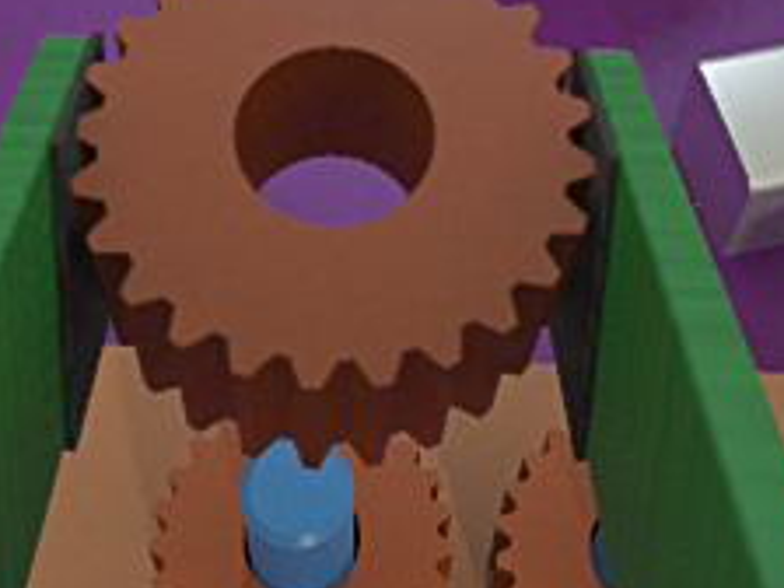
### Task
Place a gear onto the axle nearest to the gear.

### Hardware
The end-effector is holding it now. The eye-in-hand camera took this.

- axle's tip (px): (296, 486)
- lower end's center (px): (331, 236)
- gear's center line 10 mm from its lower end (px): (333, 169)
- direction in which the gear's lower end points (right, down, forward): [-0.04, 0.59, 0.81]
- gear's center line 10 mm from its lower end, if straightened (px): (329, 163)
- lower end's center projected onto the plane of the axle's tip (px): (339, 482)
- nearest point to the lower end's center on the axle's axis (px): (272, 241)
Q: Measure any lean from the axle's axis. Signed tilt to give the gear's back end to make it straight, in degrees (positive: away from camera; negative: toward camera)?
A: +2.7°
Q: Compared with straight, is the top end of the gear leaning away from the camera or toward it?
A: Toward
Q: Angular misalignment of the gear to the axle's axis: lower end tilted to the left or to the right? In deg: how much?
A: left, 1.3°
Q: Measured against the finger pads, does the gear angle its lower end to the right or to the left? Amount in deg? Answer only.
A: 0.0°
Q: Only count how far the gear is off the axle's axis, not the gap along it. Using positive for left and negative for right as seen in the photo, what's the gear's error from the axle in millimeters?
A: -4.2 mm
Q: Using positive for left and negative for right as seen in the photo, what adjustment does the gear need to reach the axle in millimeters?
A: +4.2 mm
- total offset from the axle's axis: 4.2 mm
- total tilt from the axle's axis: 3.0°
